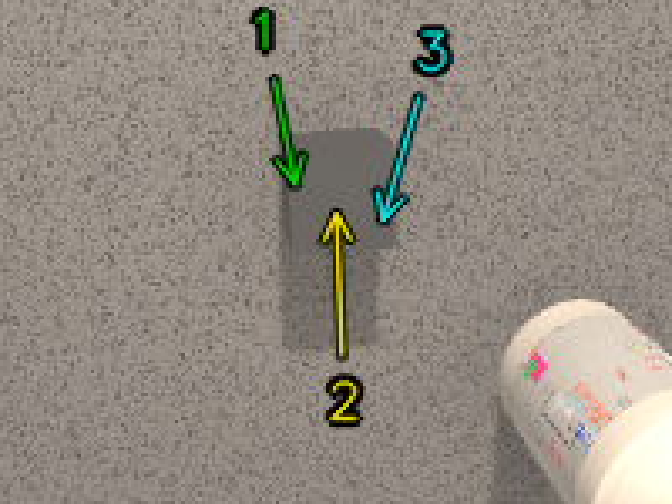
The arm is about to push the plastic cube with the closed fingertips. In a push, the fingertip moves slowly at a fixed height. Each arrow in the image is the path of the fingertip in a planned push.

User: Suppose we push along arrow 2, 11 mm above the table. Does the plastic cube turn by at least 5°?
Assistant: No
